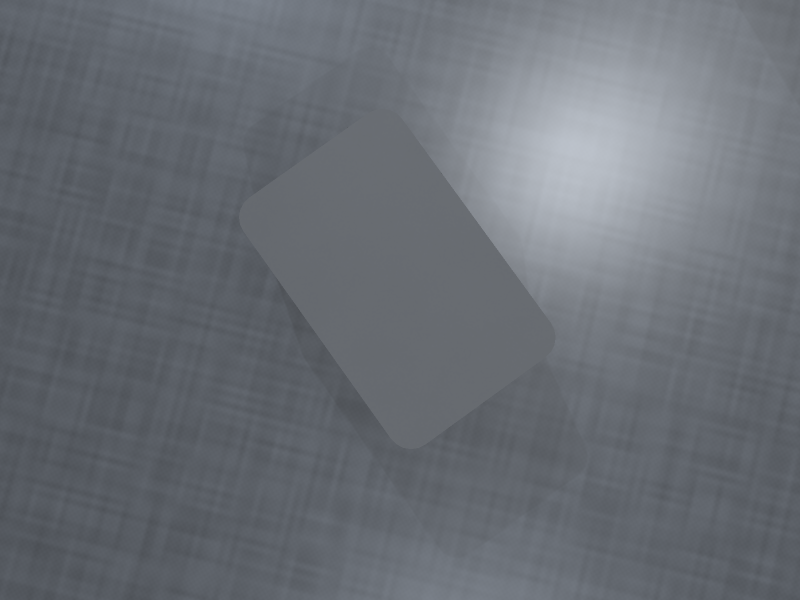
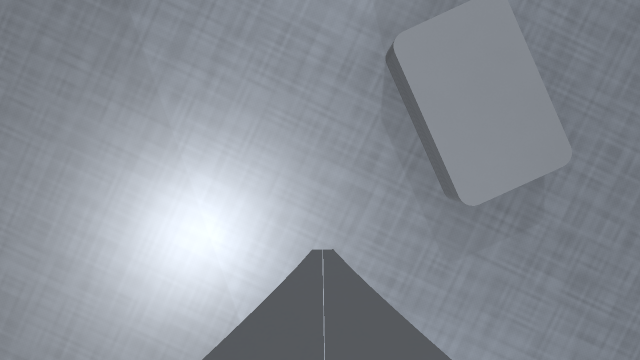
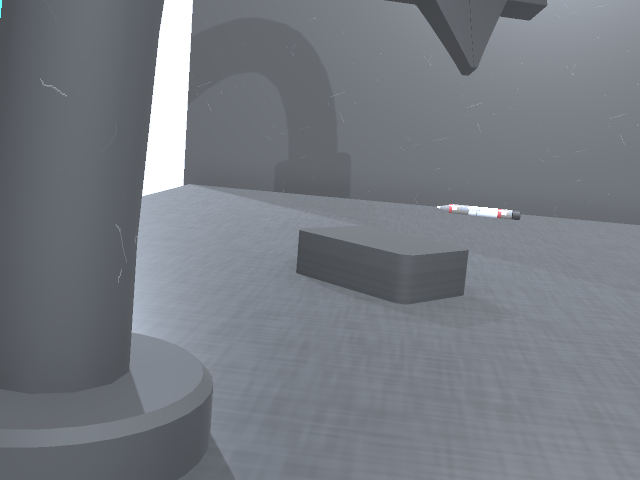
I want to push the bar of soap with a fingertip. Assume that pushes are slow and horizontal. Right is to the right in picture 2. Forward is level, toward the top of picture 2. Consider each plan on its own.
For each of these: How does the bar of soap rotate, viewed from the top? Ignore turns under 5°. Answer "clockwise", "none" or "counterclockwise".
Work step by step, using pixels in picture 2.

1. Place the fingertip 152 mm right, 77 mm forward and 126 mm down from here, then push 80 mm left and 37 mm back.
Center of mass: (473, 103)
Path: (612, 64) to (458, 134)
Looking along the push, its line passes 12 mm left of the center of mass.
Pushing on the left turns it clockwise.
Answer: clockwise

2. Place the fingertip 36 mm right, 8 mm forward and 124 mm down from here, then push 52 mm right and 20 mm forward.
Center of mass: (473, 103)
Path: (390, 195) to (490, 157)
Looking along the push, its line passes 30 mm right of the center of mass.
Pushing on the right turns it counterclockwise.
Answer: counterclockwise

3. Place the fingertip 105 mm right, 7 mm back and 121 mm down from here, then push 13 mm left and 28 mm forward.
Center of mass: (473, 103)
Path: (523, 225) to (499, 172)
Looking along the push, its line passes 2 mm left of the center of mass.
That leaves almost no lever to turn it.
Answer: none
